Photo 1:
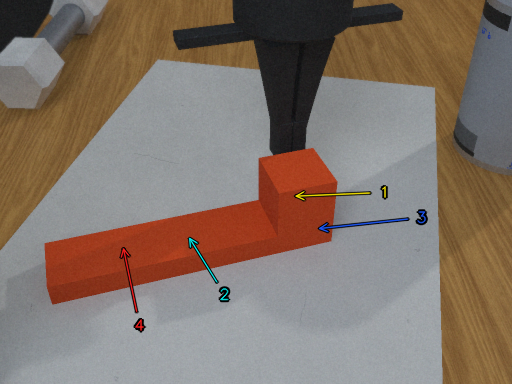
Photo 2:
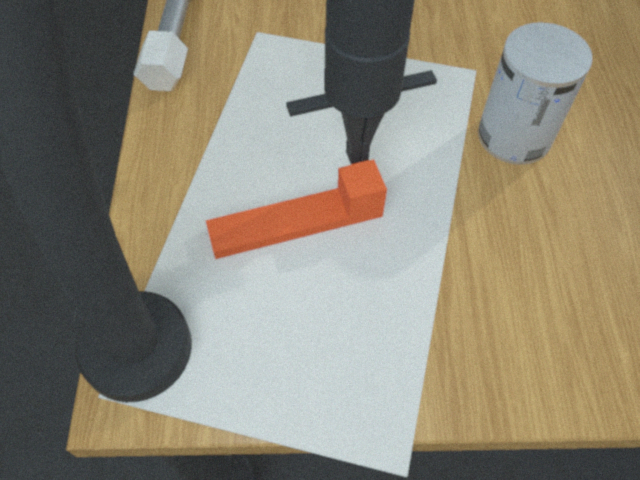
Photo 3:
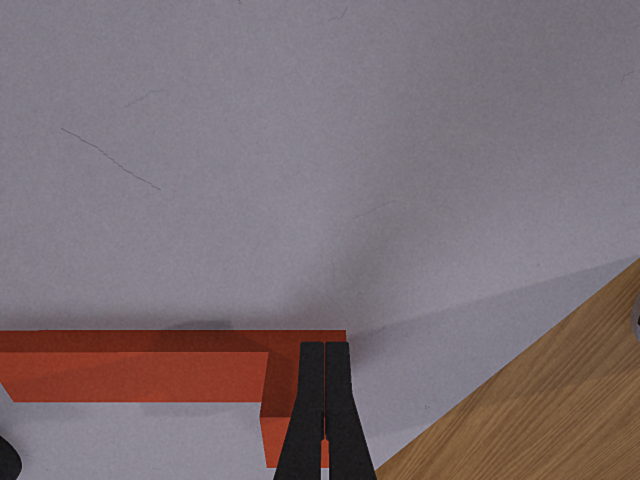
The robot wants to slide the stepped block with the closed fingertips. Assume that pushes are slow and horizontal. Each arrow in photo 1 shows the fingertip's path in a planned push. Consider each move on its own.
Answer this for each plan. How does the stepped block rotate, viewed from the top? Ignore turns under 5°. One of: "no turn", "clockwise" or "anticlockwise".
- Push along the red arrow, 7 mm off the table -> clockwise
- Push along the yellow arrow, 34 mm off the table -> no turn
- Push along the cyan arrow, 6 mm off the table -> clockwise
